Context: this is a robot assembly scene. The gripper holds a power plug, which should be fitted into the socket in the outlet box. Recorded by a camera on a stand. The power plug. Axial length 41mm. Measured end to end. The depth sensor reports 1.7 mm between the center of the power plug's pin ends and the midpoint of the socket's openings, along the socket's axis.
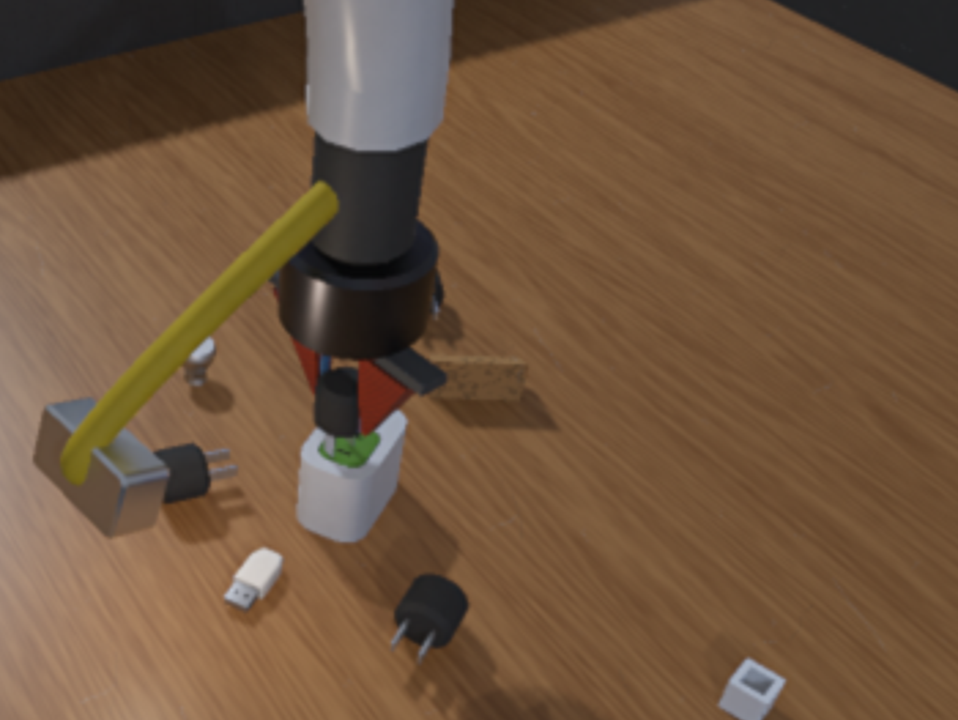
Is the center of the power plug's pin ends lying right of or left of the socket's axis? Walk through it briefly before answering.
Tip at [339, 448], socket at [349, 444]
Gap along the axis ≈ 1.7 mm
Pushed straight in, it lands at [339, 450]
Its miss has a component of 9.8 px left
Scale that way ≈ 2.13 px/mm
Offset = 9.8 / 2.13 = 4.6 mm
Final answer: left
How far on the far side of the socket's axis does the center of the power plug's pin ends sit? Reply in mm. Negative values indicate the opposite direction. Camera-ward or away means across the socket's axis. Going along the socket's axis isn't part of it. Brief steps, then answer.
Tip at [339, 448], socket at [349, 444]
Gap along the axis ≈ 1.7 mm
Pushed straight in, it lands at [339, 450]
Its miss has a component of 7.6 px closer to the camera
Scale that way ≈ 1.42 px/mm
Offset = 7.6 / 1.42 = 5.4 mm
Final answer: -5.4
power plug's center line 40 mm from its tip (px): [346, 382]
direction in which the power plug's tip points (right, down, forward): [-0.01, 0.73, 0.69]
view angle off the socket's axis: 48°
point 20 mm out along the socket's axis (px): [353, 412]
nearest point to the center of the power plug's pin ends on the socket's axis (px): [350, 441]
